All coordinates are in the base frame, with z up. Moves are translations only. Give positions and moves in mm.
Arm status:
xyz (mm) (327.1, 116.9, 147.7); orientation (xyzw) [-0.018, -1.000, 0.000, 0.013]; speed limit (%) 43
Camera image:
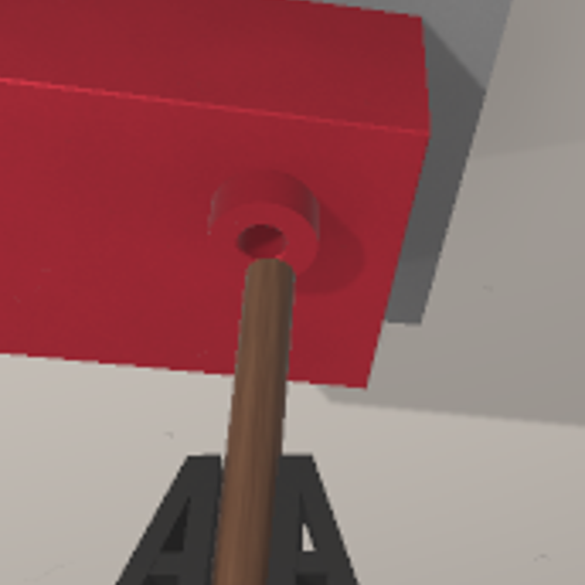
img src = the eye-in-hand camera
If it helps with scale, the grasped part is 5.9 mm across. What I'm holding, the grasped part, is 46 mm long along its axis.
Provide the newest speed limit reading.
43%
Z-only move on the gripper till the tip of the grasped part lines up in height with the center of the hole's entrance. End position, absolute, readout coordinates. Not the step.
(327.1, 116.9, 136.8)
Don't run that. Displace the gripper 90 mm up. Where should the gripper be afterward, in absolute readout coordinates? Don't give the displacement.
(327.1, 116.9, 237.7)
